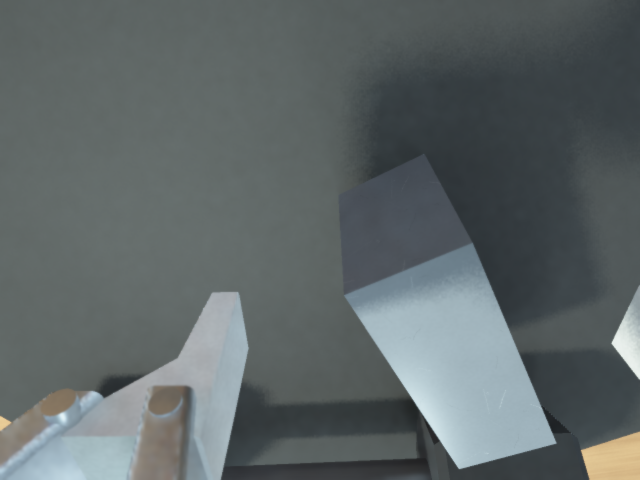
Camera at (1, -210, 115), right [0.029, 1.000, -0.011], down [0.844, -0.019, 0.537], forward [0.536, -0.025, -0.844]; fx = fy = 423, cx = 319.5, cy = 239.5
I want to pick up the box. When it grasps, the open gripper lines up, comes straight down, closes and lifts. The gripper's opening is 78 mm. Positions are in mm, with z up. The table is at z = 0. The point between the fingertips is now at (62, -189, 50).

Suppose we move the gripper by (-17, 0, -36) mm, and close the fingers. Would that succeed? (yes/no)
no

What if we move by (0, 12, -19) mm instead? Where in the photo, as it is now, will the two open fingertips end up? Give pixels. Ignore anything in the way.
(304, 267) and (628, 261)

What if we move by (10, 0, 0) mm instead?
(249, 354) and (608, 350)
